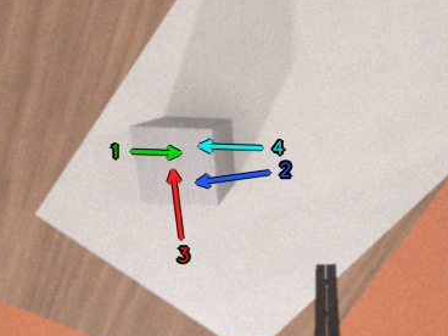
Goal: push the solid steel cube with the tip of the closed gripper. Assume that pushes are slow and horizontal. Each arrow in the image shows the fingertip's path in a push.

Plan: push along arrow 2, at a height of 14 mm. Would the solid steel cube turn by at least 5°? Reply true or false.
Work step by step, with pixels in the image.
The push goes from (268, 172) to (198, 182).
In the image, it goes mostly left.
The center of mass is at (189, 158). Projected to the push's height, it's at (194, 155).
The push's line passes below the center of mass.
Pushing left, below the center of mass, turns it clockwise.
Answer: true
